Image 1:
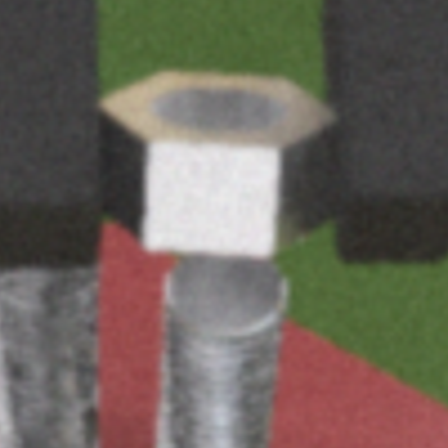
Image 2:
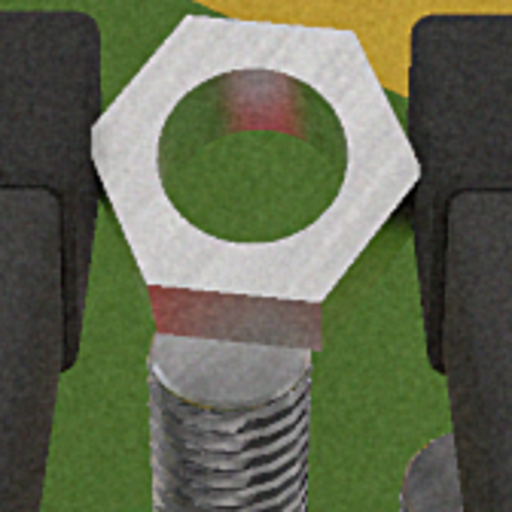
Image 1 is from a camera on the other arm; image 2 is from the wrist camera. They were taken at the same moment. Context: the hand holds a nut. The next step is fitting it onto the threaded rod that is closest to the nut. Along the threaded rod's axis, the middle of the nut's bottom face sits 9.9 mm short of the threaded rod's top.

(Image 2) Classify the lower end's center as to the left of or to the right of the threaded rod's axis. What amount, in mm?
Right, 2 mm

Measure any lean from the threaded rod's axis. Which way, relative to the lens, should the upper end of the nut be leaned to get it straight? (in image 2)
Away from the lens

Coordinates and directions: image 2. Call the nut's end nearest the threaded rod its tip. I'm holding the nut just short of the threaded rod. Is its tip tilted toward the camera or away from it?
Away from the camera.

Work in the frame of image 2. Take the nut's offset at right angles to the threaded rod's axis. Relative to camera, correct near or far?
Near

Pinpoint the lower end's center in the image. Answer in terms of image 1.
(213, 215)

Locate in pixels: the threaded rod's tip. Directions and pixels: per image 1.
(226, 286)

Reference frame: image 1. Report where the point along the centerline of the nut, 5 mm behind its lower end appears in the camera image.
(216, 153)

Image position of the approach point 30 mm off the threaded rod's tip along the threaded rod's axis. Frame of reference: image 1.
(248, 17)

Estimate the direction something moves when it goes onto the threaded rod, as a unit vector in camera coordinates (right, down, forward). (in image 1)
[0.00, 0.57, 0.82]

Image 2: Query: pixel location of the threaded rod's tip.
(230, 347)

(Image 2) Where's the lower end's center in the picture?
(257, 212)

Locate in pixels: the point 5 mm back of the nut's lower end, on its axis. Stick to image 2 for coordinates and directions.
(254, 179)

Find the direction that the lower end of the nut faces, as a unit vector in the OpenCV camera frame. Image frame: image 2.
[0.03, 0.42, 0.91]

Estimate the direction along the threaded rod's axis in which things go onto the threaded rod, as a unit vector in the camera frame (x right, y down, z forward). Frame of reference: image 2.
[-0.01, 0.79, 0.61]

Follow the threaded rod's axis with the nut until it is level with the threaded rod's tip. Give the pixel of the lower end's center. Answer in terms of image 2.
(256, 337)

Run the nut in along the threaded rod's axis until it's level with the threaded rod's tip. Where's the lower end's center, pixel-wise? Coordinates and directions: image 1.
(207, 295)

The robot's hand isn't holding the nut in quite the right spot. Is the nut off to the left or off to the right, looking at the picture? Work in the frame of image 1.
It's off to the left.

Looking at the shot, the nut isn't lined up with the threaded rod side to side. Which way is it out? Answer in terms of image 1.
Left
